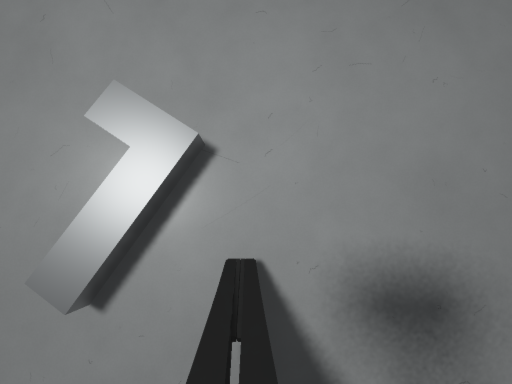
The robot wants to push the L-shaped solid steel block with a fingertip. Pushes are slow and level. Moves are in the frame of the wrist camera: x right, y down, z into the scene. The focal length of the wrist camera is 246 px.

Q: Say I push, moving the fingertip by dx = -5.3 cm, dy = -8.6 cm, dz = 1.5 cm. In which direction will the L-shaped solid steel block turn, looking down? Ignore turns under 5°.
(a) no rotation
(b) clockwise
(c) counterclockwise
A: c

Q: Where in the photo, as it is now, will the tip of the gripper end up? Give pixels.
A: [155, 112]

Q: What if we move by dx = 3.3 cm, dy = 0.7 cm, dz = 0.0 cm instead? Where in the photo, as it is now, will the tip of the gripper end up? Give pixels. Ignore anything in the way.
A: [301, 273]
